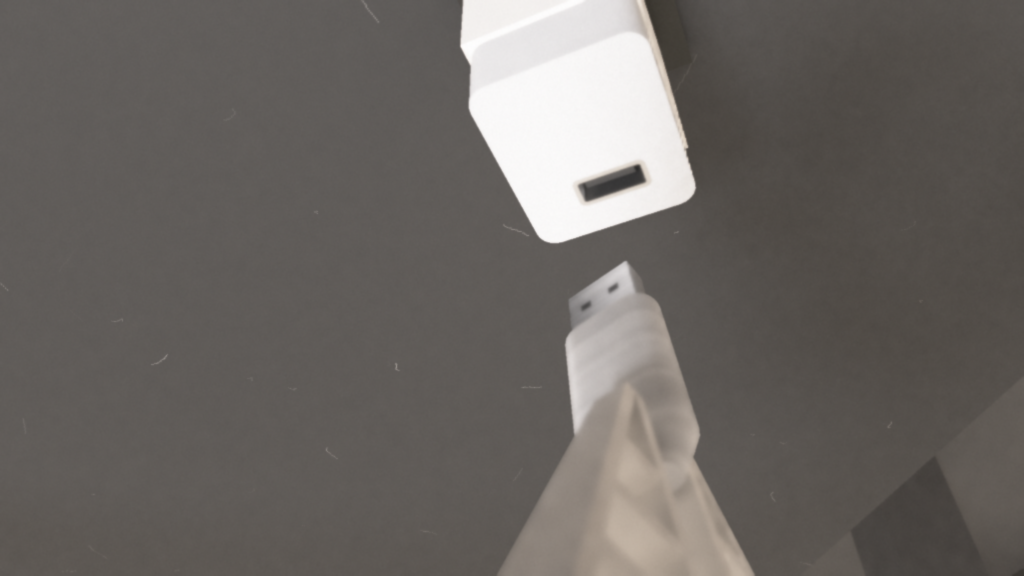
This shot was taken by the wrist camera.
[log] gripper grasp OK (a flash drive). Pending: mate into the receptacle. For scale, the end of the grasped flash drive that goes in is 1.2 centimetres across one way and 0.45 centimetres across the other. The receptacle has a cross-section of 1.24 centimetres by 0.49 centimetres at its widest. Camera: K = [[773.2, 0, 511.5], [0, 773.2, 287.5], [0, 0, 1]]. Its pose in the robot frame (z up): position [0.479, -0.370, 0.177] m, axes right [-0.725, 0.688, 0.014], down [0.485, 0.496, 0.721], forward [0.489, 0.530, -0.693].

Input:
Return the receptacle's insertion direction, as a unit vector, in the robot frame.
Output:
[0.00, 0.00, -1.00]

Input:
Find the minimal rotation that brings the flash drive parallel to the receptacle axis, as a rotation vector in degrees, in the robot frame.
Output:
[-13, 11, 0]

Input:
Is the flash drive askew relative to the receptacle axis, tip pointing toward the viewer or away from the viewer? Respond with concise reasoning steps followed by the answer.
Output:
Tip at (604, 289)
20 mm back along its center line: (618, 357)
If it were straight, that would be at (617, 386)
The difference has a component of 24.0 px toward the viewer
At about 4.15 px/mm, that's 24.0 / 4.15 = 5.8 mm
Its tail end leans asin(5.8 / 20) = 17° that way, so its tip points away from the viewer
Answer: away

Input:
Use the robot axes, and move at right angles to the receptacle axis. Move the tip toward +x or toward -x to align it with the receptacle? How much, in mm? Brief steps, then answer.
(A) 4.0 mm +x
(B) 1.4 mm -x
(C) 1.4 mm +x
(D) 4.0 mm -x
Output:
Move to the right ≈ 4.1 mm, along [-0.85, 0.53, 0.00]
Move away from the viewer ≈ -0.9 mm, along [0.53, 0.85, 0.00]
x: 4.1 × -0.85 + -0.9 × 0.53 = -4.0 mm
Answer: D

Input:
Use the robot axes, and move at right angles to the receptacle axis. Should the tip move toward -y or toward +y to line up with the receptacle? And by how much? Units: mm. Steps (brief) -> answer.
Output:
Move to the right ≈ 4.1 mm, along [-0.85, 0.53, 0.00]
Move away from the viewer ≈ -0.9 mm, along [0.53, 0.85, 0.00]
y: 4.1 × 0.53 + -0.9 × 0.85 = 1.4 mm
Answer: 1.4 mm +y

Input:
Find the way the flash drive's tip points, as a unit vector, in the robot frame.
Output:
[0.19, 0.22, -0.96]

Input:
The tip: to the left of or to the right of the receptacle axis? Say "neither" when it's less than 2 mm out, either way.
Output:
left

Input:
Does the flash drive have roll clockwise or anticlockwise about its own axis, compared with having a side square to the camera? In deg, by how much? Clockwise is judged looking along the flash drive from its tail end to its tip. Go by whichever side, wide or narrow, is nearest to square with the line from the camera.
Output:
25° anticlockwise

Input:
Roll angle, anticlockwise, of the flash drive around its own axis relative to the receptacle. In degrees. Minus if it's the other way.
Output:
+15

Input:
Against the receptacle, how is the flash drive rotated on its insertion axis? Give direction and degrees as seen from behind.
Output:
Anticlockwise 15°

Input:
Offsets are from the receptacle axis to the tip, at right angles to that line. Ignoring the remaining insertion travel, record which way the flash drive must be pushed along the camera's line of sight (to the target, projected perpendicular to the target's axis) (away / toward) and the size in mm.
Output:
Toward, 0.9 mm

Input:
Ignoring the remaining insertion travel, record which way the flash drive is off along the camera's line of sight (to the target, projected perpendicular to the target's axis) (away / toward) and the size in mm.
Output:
Away, 0.9 mm

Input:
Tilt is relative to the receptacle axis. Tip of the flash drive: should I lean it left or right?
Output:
Right.

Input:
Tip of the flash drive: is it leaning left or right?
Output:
Left.

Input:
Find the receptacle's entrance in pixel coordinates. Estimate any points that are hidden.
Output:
(611, 183)

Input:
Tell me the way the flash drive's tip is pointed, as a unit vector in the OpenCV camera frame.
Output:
[0.00, -0.49, 0.87]

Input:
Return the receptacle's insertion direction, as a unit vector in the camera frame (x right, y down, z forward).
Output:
[-0.01, -0.72, 0.69]

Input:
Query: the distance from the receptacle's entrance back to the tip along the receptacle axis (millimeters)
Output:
26.1

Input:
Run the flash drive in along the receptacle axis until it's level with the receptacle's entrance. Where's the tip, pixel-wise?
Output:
(590, 190)
